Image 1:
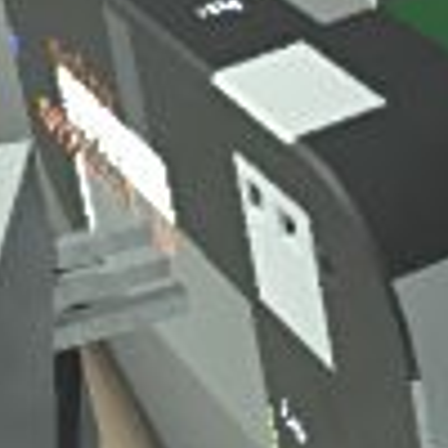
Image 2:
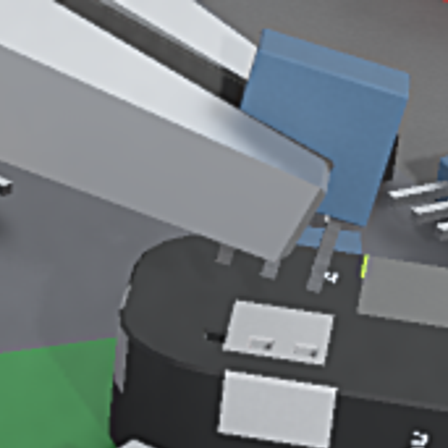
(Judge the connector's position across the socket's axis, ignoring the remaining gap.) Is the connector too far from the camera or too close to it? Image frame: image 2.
Too close to the camera, by 1.0 mm.

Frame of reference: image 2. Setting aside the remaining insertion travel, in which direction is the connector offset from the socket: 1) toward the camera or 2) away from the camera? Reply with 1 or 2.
1

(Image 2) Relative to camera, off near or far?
Near

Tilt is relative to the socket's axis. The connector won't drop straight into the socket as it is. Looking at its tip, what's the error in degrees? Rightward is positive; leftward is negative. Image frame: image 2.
-10°

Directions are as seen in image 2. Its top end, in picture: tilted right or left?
right
